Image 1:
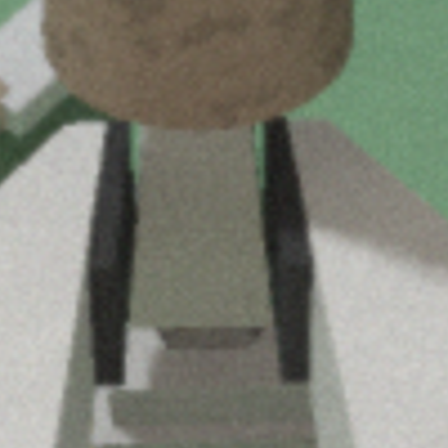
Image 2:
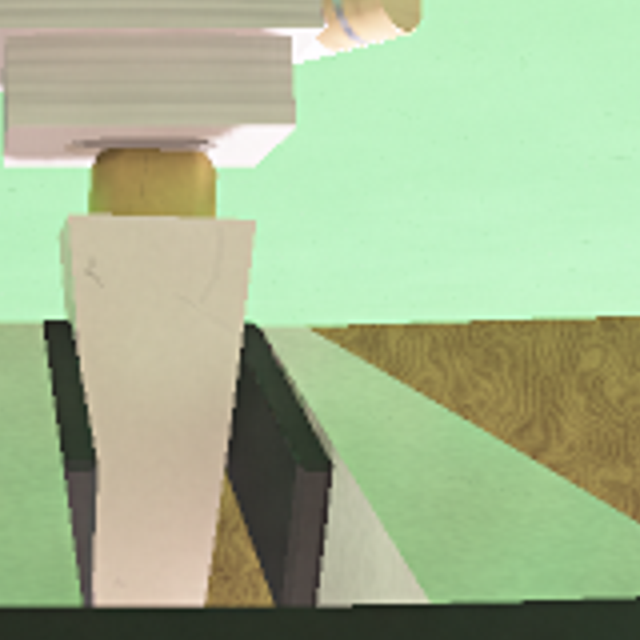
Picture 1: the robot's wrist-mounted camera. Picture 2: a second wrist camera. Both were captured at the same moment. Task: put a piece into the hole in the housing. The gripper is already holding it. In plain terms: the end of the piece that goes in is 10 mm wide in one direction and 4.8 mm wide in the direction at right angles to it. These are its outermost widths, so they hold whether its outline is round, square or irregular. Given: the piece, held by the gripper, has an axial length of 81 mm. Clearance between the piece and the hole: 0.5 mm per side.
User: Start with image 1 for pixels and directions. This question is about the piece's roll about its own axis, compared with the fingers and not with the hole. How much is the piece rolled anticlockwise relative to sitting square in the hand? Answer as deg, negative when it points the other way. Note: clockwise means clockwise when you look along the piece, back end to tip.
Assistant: 0.0

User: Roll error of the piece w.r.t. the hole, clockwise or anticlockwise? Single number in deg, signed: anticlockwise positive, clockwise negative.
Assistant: 0.0

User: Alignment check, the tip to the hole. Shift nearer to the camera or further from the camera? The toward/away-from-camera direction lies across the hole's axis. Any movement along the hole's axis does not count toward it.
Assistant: Nearer

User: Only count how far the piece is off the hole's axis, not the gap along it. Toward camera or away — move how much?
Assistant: 1 mm toward the camera.

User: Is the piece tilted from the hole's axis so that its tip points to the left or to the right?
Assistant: Left

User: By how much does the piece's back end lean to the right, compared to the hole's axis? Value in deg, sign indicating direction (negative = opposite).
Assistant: 2.2
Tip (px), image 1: (199, 312)
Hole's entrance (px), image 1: (209, 322)
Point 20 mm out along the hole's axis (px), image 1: (202, 194)
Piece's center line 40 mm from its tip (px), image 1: (197, 16)
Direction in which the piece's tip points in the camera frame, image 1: [0.01, 0.68, 0.73]
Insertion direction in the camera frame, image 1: [0.05, 0.67, 0.74]
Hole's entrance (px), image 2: (141, 146)
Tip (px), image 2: (153, 153)
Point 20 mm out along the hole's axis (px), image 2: (148, 406)
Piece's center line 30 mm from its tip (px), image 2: (146, 540)
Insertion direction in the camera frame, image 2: [-0.01, -1.00, 0.06]
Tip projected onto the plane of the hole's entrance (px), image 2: (153, 149)
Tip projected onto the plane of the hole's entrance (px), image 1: (199, 314)
